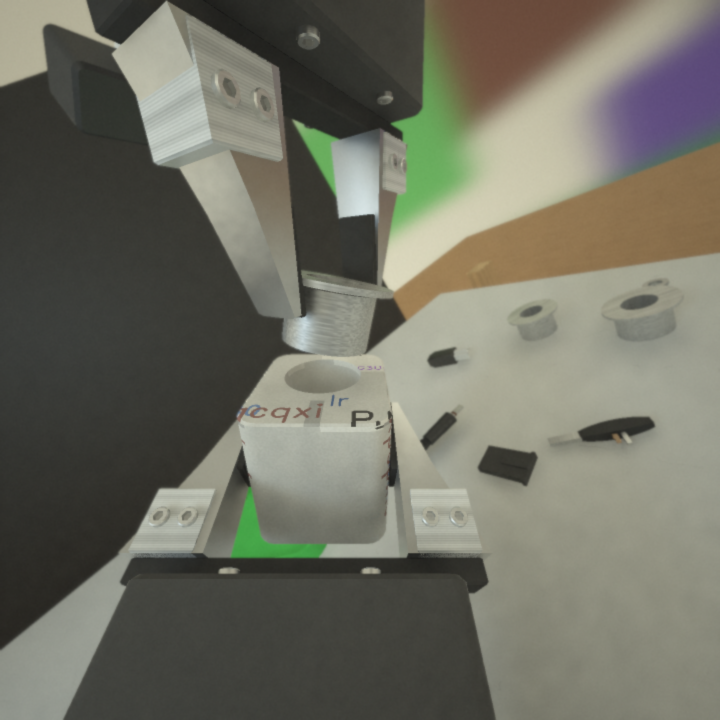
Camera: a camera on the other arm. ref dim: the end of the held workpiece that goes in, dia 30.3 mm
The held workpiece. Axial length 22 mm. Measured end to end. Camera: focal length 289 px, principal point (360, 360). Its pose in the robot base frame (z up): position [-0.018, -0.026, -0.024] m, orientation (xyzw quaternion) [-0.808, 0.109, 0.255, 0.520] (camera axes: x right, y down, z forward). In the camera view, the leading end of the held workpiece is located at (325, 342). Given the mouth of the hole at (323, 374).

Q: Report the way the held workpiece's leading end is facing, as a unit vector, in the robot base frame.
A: [-0.66, -0.14, -0.74]
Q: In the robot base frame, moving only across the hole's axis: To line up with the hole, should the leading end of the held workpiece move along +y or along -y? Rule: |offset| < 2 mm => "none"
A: +y
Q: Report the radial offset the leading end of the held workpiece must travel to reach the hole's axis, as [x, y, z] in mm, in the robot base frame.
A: [-2.4, 5.7, 1.2]
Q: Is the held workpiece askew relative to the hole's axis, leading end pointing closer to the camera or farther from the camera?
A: closer
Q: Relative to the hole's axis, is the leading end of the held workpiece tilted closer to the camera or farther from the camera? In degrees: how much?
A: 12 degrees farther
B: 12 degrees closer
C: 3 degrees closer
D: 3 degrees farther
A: C
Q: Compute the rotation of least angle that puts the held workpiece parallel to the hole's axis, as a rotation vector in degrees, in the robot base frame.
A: [5, -10, -3]
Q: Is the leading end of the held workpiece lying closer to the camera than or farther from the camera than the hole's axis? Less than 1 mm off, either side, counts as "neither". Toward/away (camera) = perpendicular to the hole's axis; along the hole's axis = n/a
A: closer
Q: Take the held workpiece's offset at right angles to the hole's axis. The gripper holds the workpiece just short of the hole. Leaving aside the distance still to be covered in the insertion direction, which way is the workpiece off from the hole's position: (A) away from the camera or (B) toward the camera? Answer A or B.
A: B
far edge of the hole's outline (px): (322, 359)
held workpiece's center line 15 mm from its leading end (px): (331, 301)
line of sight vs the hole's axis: 64 degrees
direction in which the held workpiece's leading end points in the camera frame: [-0.19, 0.93, 0.31]
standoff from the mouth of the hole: 16.0 mm
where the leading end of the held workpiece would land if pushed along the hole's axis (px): (327, 381)
